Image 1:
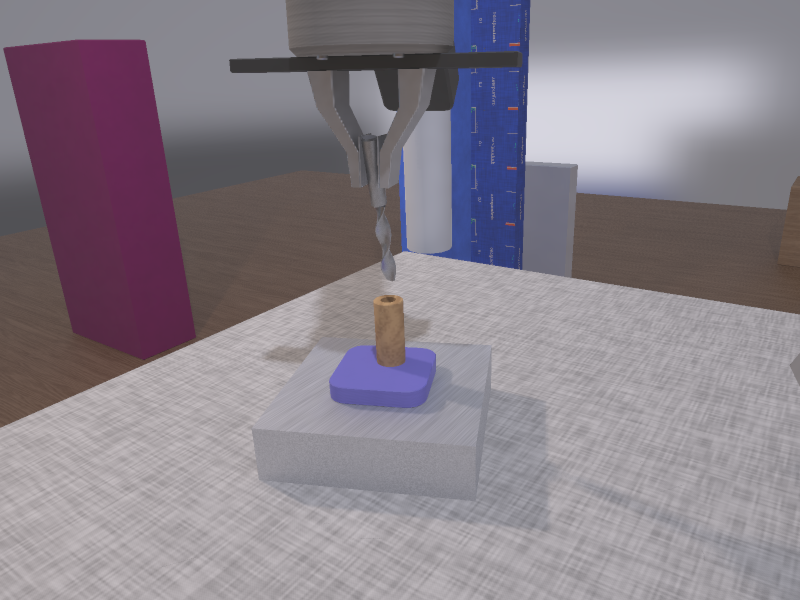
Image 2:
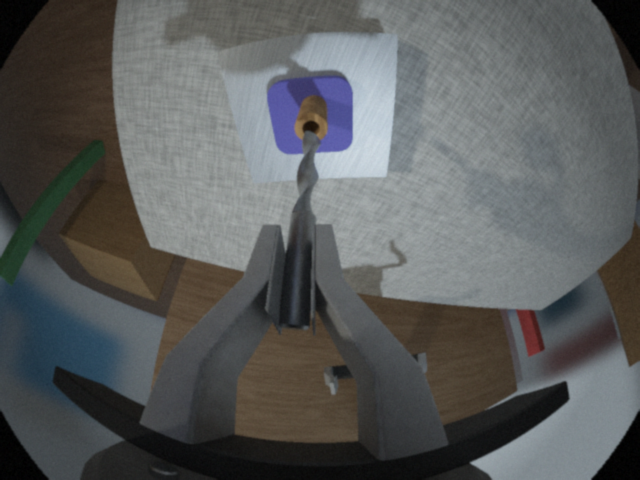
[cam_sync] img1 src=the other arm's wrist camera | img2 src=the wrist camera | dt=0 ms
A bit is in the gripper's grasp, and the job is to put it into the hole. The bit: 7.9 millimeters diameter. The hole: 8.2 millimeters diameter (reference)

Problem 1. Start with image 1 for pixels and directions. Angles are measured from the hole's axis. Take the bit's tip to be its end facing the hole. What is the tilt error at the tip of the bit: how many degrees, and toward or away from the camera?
10° away from the camera

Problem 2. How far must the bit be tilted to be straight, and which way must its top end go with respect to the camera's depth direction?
10 degrees, top end away from the camera

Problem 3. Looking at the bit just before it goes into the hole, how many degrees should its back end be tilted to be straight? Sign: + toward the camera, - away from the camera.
-10°

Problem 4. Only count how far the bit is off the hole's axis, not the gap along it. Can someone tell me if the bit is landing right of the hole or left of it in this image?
It's landing right of it.

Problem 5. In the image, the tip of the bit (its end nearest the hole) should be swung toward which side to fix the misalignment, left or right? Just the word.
left
